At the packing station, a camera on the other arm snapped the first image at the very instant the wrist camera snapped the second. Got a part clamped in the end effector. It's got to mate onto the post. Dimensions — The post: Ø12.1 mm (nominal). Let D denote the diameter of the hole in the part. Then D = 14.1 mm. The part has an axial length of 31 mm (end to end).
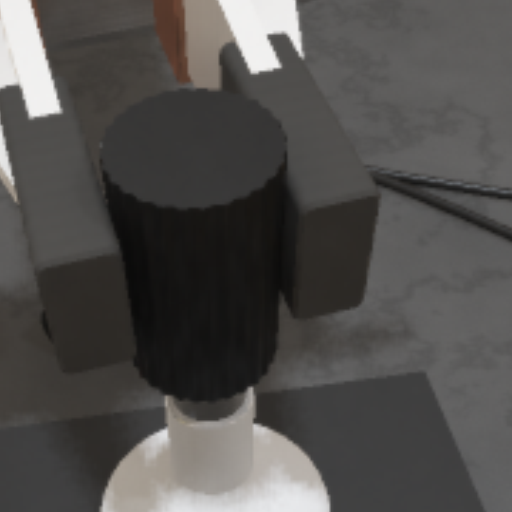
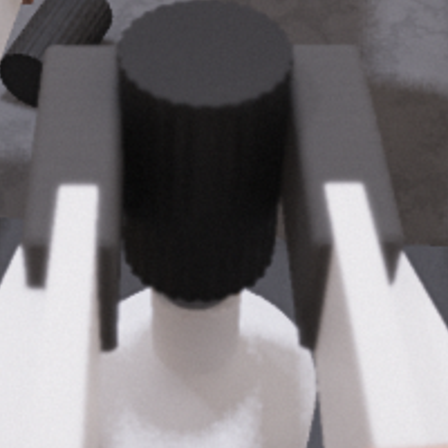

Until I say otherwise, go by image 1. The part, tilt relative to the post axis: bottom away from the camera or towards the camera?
Away
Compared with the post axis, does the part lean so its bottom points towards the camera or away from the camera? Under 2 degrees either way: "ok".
Away
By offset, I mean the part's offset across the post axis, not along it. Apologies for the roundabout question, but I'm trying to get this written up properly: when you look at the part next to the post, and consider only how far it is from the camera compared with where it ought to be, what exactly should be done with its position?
Move it closer to the camera
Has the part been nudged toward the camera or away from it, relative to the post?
Away from it
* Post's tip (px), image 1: (208, 393)
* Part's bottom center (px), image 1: (203, 343)
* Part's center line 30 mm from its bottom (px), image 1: (193, 150)
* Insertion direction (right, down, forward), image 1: [0.05, 0.64, 0.76]
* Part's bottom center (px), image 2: (198, 245)
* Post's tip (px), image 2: (196, 279)
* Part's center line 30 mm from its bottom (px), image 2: (205, 54)
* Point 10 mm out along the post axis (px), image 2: (196, 233)
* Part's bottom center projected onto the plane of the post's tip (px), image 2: (197, 284)
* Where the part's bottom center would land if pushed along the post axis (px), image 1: (206, 389)
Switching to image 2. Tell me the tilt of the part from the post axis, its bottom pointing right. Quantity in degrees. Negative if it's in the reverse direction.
-1
